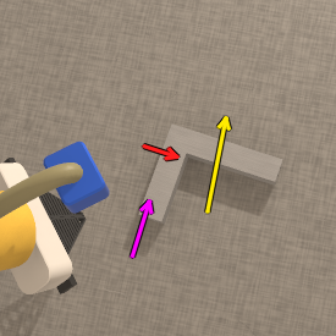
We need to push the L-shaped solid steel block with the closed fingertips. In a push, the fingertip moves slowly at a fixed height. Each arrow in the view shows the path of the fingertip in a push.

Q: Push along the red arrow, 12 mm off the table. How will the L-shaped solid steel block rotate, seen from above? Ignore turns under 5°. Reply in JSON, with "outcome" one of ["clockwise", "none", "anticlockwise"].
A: {"outcome": "none"}

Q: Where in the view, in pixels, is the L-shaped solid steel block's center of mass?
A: (200, 166)

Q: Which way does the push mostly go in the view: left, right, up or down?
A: right

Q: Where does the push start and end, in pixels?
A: From (144, 146) to (176, 156)
